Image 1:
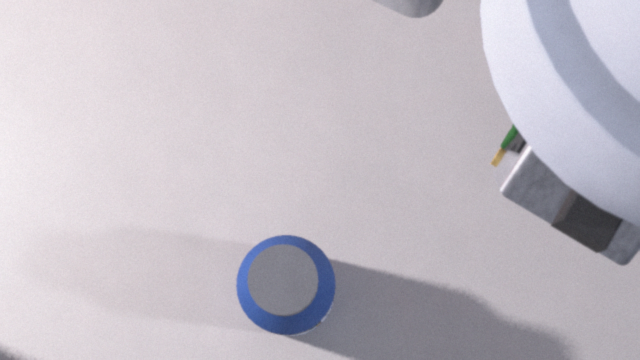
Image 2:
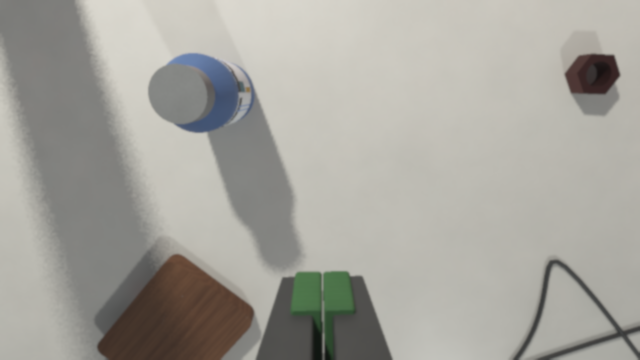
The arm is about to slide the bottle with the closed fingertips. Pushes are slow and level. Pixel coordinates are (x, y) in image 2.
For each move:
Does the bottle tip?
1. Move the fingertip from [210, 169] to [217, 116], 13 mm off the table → No
